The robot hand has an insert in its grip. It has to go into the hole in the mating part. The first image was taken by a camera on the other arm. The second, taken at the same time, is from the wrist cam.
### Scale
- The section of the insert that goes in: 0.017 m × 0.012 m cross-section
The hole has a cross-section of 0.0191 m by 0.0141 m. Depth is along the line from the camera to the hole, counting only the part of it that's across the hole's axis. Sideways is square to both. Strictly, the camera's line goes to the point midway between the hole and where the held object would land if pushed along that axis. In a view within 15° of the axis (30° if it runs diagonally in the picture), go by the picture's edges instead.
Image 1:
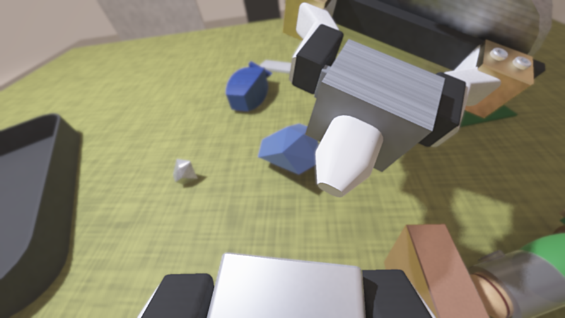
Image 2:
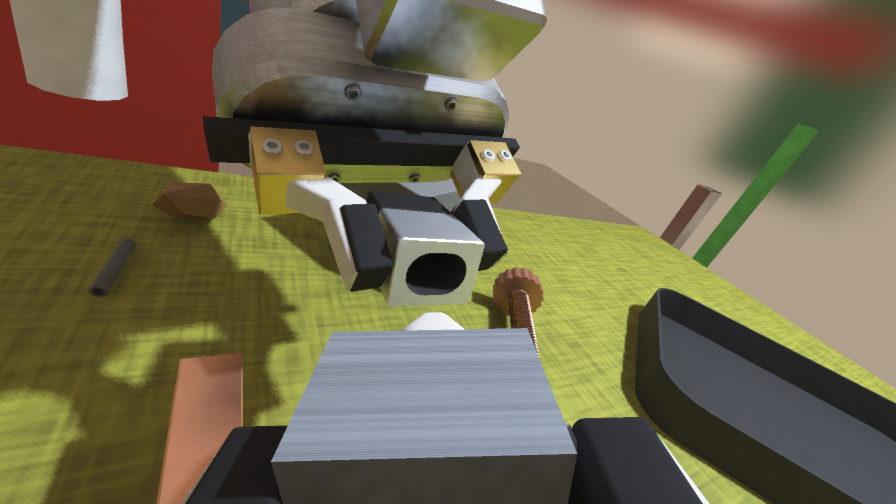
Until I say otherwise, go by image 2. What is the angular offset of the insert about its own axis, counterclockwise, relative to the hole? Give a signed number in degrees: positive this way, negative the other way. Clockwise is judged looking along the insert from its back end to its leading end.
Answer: 12.9
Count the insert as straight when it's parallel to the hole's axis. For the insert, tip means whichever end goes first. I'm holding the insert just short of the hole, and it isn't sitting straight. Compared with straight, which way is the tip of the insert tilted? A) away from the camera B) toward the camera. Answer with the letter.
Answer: A
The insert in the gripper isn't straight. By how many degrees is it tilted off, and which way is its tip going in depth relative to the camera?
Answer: 14.7°, tip away from the camera
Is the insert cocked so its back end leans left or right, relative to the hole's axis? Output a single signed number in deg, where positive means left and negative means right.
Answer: 15.9
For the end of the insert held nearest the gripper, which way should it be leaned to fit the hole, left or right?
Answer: right
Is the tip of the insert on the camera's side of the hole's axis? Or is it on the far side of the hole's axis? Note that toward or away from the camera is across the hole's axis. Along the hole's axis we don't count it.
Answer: Camera's side
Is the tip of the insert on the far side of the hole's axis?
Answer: No
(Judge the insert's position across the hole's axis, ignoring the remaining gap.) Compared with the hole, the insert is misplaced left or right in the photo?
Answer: Left
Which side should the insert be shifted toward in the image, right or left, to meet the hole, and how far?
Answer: Right, 7 mm
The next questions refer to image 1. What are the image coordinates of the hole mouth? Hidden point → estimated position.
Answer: (292, 267)
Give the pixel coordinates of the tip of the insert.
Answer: (330, 189)
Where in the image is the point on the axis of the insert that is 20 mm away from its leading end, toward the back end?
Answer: (353, 137)
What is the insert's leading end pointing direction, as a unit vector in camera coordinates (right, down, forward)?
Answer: [-0.47, 0.77, -0.44]
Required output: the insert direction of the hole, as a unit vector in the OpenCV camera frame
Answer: [-0.11, 0.83, -0.55]
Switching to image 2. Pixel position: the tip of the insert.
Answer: (433, 322)
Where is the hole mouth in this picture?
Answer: (437, 274)
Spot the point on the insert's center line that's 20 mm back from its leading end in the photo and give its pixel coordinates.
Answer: (432, 384)
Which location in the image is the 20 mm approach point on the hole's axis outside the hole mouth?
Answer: (465, 314)
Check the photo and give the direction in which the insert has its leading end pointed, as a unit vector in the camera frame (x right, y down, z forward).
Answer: [-0.02, -0.38, 0.92]
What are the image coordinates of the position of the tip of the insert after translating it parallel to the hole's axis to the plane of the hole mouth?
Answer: (408, 277)
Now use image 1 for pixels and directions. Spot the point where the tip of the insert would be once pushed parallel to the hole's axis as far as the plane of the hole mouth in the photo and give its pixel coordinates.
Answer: (330, 272)
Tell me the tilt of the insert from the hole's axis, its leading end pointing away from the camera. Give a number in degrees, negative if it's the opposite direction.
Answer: 1.1
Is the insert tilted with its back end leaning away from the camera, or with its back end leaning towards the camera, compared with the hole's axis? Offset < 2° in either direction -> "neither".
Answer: neither
